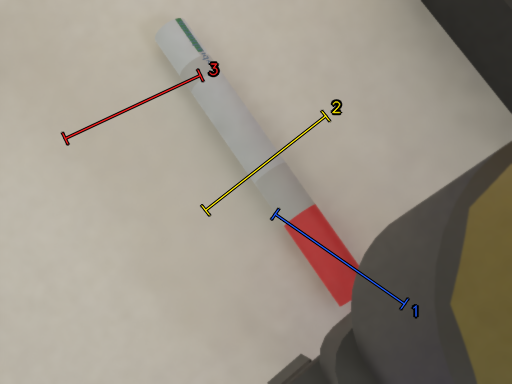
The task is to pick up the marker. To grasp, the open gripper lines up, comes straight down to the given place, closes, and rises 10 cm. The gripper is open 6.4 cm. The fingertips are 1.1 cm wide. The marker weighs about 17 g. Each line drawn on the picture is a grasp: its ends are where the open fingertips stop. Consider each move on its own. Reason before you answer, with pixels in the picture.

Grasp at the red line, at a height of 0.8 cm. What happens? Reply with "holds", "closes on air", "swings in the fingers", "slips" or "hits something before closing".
Open fingertips: [65, 138] and [200, 75]
Way in: a finger hits the marker at [197, 63].
Answer: hits something before closing

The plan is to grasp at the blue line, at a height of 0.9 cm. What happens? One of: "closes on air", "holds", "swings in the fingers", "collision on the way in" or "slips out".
Open fingertips: [275, 214] and [404, 303]
Way in: a finger hits the marker at [282, 200].
Answer: collision on the way in
